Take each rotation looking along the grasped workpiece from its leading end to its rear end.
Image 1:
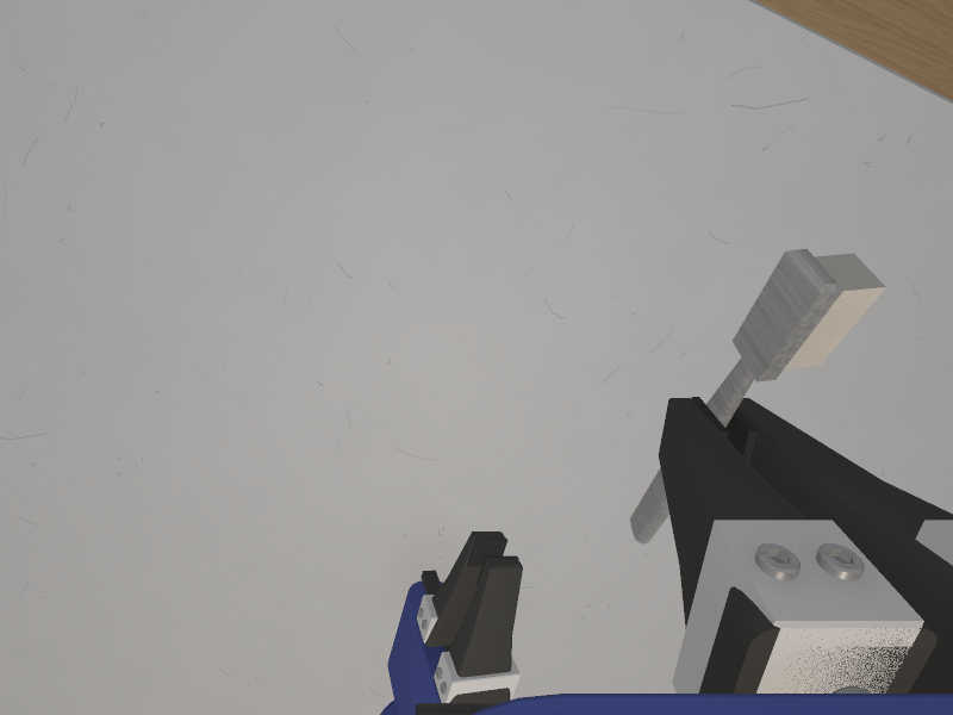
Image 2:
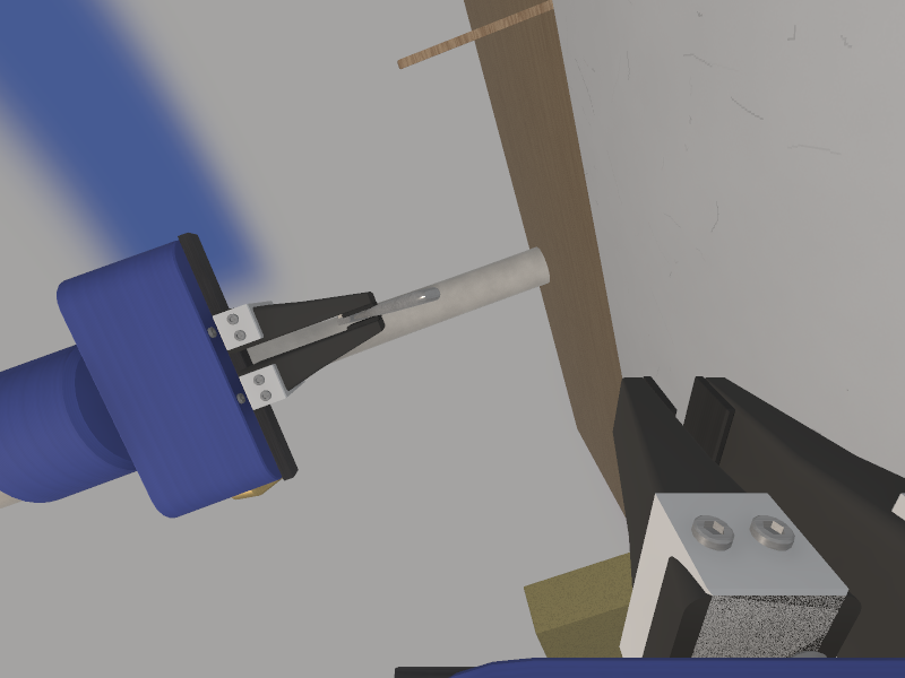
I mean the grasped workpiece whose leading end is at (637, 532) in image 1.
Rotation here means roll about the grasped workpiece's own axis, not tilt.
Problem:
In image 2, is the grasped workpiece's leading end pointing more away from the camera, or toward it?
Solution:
toward

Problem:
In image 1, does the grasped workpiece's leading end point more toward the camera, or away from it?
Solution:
away

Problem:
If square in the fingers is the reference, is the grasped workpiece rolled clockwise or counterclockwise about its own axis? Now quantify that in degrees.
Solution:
7 degrees clockwise

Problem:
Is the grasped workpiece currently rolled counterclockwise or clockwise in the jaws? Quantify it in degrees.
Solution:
7 degrees clockwise
